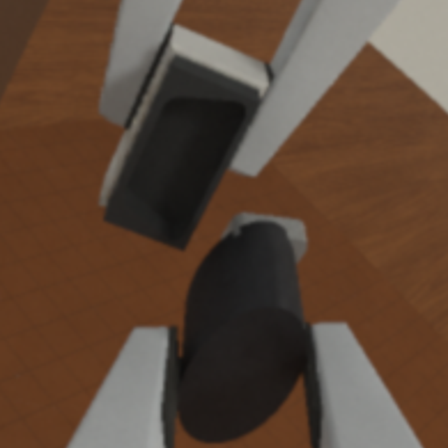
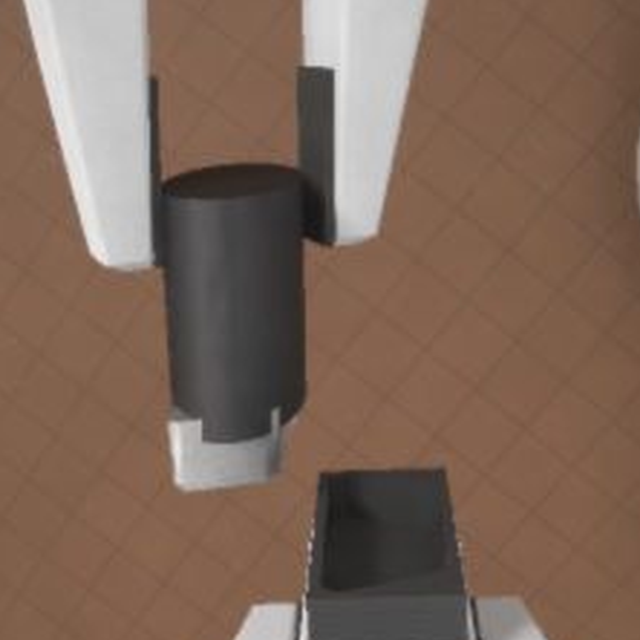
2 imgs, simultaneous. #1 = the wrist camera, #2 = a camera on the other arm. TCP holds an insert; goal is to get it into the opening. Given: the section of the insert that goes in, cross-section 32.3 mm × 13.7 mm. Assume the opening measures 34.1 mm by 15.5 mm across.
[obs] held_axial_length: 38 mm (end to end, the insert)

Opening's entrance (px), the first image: (178, 163)
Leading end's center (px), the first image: (238, 268)
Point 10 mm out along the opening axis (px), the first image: (177, 185)
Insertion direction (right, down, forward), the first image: [-0.02, -0.54, 0.84]
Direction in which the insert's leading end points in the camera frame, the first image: [0.01, -0.50, 0.86]
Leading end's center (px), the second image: (242, 444)
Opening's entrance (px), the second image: (384, 525)
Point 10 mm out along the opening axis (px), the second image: (381, 454)
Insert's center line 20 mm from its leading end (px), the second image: (236, 308)
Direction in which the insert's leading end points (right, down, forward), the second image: [-0.01, 0.90, 0.44]
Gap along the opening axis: 6 mm
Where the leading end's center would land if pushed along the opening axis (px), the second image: (246, 486)
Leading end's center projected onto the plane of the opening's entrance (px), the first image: (237, 252)

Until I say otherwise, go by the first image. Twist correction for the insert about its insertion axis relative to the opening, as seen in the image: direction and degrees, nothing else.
counterclockwise 2.3°

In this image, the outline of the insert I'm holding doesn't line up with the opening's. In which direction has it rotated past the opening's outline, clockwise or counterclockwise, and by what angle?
Clockwise, 2.3°.

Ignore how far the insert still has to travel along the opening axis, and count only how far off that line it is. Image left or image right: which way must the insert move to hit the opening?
Image left

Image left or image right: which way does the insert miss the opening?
Image right

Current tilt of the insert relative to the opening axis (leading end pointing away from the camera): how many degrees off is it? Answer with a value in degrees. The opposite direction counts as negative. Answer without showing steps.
+2.2

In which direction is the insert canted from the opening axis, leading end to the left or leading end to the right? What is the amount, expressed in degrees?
1.4 degrees right

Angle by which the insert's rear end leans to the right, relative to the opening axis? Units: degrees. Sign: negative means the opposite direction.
-1.4

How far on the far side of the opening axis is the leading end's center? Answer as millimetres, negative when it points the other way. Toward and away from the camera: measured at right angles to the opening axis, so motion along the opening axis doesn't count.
+21

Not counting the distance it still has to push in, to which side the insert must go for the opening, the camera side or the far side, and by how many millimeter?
To the camera side, 21 mm.
